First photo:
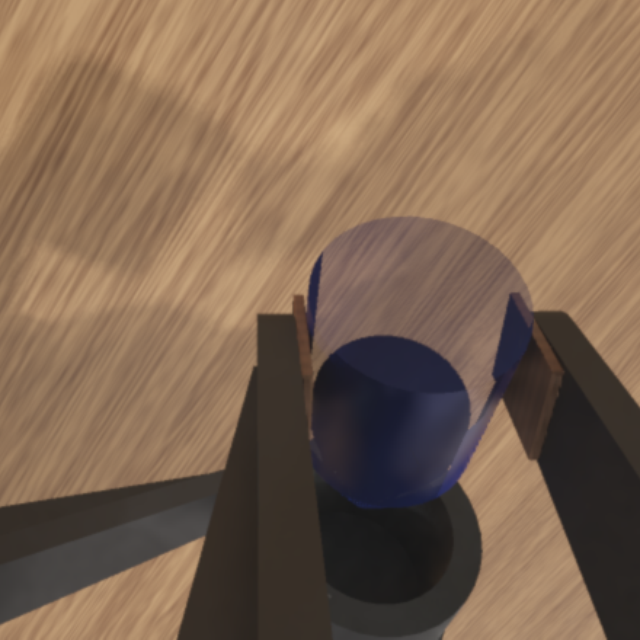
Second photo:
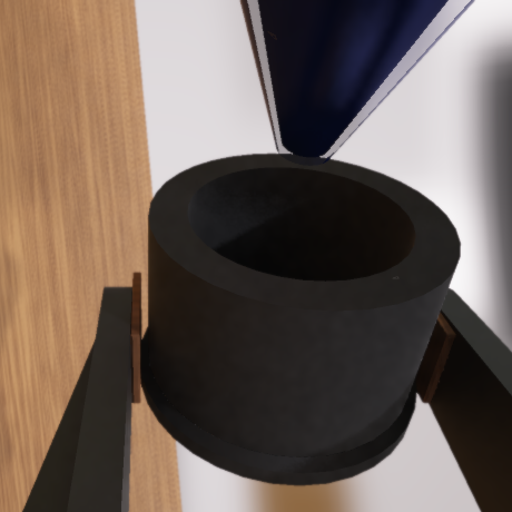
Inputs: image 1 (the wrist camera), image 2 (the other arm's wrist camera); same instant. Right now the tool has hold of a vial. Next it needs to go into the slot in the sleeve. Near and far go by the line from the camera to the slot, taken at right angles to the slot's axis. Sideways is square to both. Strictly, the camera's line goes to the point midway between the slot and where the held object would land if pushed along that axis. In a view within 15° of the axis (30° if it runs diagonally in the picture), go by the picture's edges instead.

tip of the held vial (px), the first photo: (365, 490)
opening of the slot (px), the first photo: (373, 522)
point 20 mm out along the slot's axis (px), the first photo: (399, 464)
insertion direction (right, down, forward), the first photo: [-0.14, 0.70, 0.70]
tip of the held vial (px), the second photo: (303, 150)
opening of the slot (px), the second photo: (297, 215)
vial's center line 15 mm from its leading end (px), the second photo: (336, 27)
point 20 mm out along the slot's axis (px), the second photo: (322, 70)
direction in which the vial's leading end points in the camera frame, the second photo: [-0.04, 0.72, 0.69]
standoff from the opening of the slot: 11.3 mm
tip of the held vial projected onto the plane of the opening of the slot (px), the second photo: (290, 228)
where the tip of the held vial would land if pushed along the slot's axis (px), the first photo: (352, 521)
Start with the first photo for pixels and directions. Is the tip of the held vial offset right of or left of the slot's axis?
left
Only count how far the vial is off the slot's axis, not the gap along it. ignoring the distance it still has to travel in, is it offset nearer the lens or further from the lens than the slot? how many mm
nearer the lens, 1.8 mm
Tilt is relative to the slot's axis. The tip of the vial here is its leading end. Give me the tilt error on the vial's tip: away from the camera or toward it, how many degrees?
Away from the camera, 8°
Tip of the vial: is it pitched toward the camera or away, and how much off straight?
Away, 8°
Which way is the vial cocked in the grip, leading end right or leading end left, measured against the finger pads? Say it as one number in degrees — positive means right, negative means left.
0
